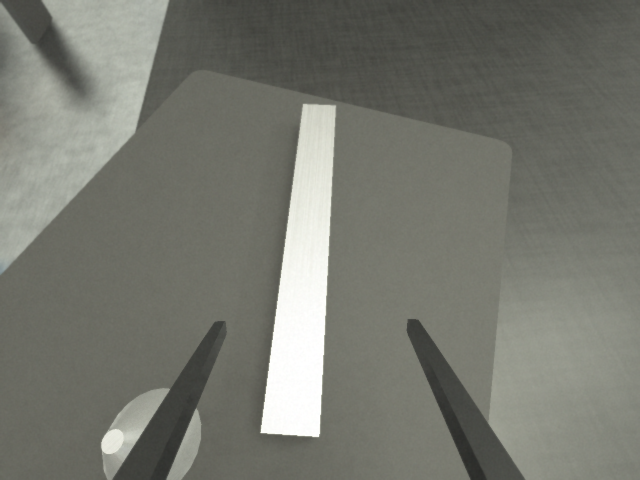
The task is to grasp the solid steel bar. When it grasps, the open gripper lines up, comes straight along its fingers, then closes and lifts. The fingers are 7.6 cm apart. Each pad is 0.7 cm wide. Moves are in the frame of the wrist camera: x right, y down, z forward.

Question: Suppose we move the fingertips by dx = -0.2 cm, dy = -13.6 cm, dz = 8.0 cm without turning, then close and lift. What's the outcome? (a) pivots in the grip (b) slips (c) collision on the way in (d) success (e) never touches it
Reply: e

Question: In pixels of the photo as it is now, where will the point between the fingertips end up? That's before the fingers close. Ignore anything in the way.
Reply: [315, 89]

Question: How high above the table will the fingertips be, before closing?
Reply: 8.5 cm
